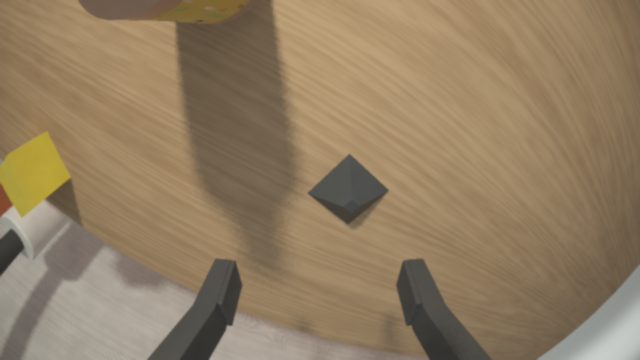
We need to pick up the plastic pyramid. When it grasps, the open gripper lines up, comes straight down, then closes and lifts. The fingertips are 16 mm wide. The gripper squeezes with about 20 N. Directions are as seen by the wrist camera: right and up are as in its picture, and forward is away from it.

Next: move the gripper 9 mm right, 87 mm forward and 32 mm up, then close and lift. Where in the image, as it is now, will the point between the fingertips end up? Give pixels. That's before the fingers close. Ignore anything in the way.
(332, 191)

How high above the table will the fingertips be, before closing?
10 mm

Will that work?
No.
